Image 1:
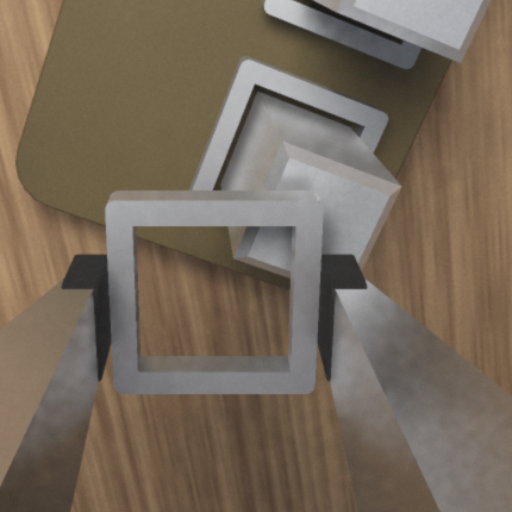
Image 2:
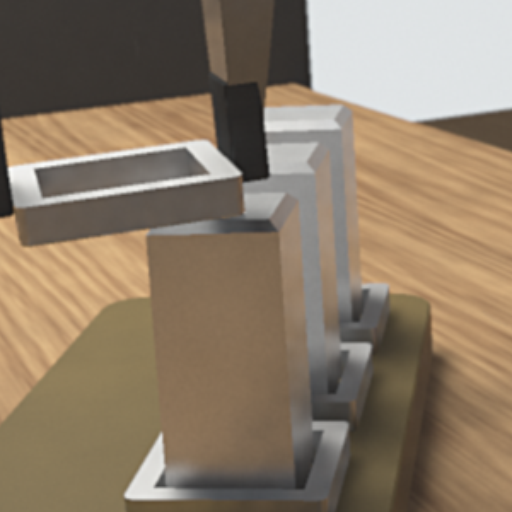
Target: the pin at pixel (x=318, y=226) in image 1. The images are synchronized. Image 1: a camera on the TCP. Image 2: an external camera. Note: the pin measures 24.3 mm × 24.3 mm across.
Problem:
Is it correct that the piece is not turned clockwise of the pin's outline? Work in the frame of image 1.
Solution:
Yes
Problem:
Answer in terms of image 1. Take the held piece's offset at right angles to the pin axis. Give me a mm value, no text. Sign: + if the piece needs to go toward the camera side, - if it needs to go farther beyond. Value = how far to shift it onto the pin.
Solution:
4.8
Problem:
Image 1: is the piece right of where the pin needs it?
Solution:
no
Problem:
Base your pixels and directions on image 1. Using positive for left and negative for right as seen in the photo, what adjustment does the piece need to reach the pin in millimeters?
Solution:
-21.6 mm
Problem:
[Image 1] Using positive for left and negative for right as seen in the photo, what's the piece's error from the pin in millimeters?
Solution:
+21.6 mm
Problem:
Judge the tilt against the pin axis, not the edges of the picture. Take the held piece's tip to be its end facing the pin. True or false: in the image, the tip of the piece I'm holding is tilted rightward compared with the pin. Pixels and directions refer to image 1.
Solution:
True
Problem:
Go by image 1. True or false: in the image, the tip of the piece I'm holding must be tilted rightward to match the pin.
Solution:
False
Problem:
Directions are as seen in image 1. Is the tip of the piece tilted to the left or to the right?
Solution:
The tip is tilted to the right.
